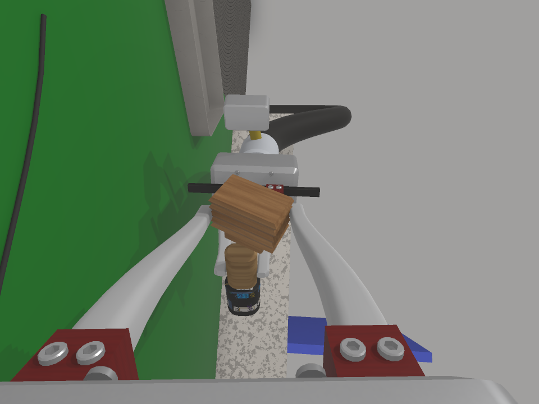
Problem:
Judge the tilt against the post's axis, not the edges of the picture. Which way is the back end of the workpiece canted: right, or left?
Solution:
It's canted right.
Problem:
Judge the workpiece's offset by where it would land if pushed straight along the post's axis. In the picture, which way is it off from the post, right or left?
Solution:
right
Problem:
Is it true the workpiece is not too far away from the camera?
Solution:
No
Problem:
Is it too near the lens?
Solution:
No
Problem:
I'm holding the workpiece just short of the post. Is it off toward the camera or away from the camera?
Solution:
It's off away from the camera.
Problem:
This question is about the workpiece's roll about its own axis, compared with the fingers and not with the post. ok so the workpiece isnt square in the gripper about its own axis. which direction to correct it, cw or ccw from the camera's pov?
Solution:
ccw
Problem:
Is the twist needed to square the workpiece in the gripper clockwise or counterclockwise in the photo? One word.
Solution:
counterclockwise
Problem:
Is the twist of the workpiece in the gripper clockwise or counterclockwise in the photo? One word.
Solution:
clockwise
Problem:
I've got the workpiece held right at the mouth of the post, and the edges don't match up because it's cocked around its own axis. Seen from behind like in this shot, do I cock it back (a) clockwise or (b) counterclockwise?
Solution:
b
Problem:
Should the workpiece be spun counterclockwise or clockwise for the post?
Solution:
Counterclockwise
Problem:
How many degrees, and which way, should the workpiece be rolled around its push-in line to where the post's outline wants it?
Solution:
26° counterclockwise.
